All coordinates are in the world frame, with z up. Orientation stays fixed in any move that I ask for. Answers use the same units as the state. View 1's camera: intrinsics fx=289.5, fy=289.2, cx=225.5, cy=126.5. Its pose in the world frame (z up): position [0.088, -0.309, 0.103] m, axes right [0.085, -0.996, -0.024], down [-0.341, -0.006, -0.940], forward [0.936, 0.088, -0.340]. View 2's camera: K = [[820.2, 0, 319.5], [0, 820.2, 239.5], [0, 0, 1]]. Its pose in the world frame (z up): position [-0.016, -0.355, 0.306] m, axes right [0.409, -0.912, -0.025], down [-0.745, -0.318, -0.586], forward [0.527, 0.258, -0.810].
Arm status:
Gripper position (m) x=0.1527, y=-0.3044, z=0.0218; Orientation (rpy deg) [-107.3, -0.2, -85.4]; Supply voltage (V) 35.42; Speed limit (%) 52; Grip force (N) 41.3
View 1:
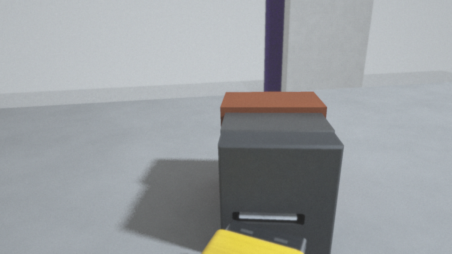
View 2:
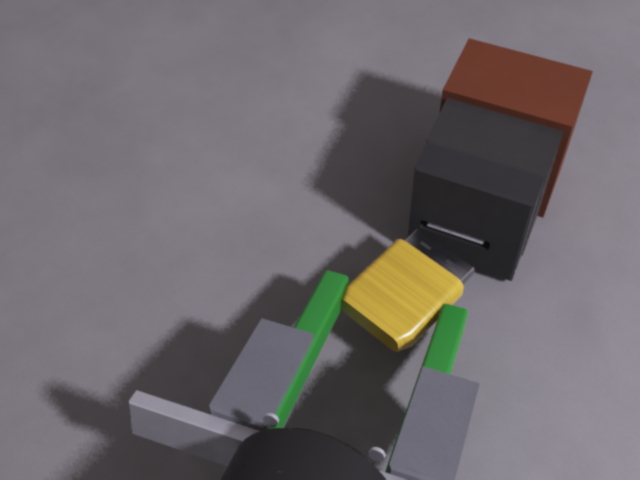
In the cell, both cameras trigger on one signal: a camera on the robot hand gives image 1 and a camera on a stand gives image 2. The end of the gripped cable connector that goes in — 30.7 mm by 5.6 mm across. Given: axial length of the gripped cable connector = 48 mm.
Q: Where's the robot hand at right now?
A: x=0.1527, y=-0.3044, z=0.0218
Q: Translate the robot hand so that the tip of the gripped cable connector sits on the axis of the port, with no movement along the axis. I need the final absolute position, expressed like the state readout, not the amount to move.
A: x=0.1527, y=-0.3053, z=0.0218
